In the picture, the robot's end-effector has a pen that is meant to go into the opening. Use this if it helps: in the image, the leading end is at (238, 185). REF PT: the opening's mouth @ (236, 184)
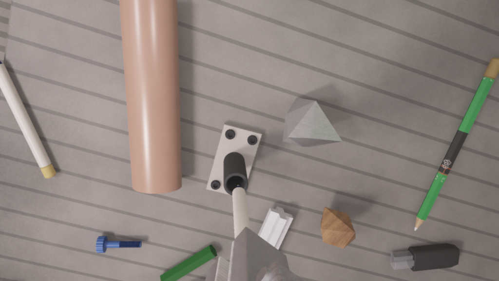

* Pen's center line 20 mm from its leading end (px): (239, 201)
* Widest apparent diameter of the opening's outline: 18 px
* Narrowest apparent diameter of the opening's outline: 17 px
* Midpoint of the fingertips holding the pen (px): (246, 263)
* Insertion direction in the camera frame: [-0.07, -0.30, 0.95]
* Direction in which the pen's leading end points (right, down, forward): [-0.07, -0.30, 0.95]
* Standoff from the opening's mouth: 1.4 mm
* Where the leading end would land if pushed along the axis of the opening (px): (238, 184)
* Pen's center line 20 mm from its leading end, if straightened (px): (239, 201)
